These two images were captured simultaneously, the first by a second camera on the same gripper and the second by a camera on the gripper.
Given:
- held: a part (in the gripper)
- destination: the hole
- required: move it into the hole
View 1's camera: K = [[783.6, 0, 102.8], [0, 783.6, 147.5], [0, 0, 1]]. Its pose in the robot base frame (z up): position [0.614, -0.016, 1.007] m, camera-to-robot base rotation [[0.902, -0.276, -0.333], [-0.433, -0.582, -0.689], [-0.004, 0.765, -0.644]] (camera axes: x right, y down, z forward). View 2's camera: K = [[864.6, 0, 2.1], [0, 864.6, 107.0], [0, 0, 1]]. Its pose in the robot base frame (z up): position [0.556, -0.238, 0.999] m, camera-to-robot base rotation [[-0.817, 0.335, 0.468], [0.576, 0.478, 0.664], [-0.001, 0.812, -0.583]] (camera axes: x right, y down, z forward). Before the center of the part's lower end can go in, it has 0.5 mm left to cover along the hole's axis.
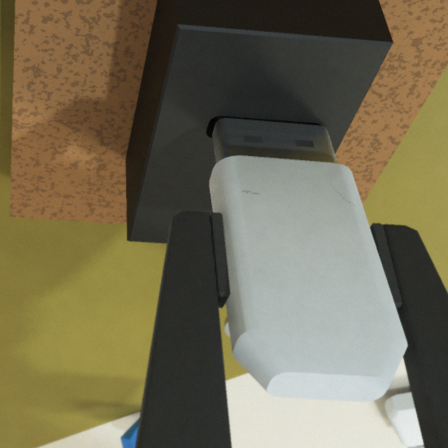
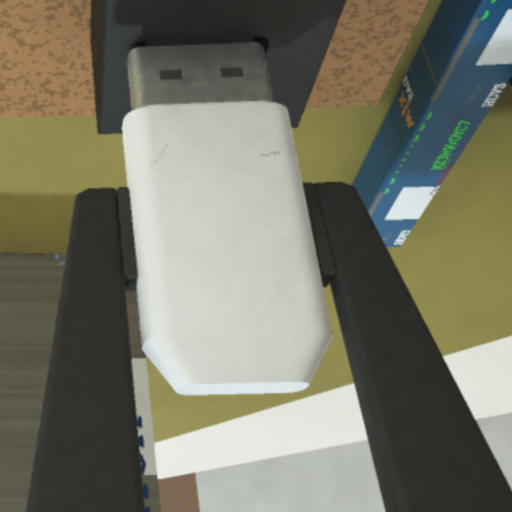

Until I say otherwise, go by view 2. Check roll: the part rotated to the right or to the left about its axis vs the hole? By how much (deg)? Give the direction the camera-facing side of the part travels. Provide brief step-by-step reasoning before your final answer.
Across its leading end, its midline runs from [127, 56] to [261, 51]
Matched to the hole, that would run from [127, 57] to [261, 51]
So it's rolled about 0°
Final answer: 0°
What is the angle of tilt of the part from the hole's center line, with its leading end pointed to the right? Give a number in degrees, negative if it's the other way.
1
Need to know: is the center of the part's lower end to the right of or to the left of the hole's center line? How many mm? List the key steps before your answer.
Leading end at [194, 54], hole at [199, 51]
Gap along the axis ≈ 0.5 mm
Pushed straight in, it lands at [193, 51]
Its miss has a component of 6.0 px to the left
Scale that way ≈ 6.27 px/mm
Offset = 6.0 / 6.27 = 1.0 mm
Final answer: 1.0 mm left
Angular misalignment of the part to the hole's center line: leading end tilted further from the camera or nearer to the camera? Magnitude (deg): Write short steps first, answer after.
If it were straight, the part would be seen about 52° from end-on
It's seen about 58° from end-on
Its tail end leans 58 - 52 = 6° further from the camera, so its leading end points nearer to the camera
Final answer: 6° nearer
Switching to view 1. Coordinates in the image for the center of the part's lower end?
[269, 133]
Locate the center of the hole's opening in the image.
[264, 130]
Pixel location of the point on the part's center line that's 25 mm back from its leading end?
[292, 234]
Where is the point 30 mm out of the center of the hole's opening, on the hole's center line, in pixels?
[287, 266]
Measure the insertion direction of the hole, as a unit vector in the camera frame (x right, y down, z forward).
[0.00, -0.76, 0.64]
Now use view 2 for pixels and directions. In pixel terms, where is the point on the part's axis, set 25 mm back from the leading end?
[214, 195]
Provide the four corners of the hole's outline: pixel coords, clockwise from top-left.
[133, 41], [271, 35], [263, 61], [131, 66]
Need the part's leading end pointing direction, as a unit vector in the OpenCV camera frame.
[-0.01, -0.87, 0.49]
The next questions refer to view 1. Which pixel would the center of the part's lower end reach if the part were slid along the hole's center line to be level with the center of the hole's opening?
[269, 131]
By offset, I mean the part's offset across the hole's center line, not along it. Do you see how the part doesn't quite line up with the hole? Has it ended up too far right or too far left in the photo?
It's ended up too far right.
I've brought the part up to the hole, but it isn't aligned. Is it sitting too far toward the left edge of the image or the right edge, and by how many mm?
The right edge, 0.9 mm
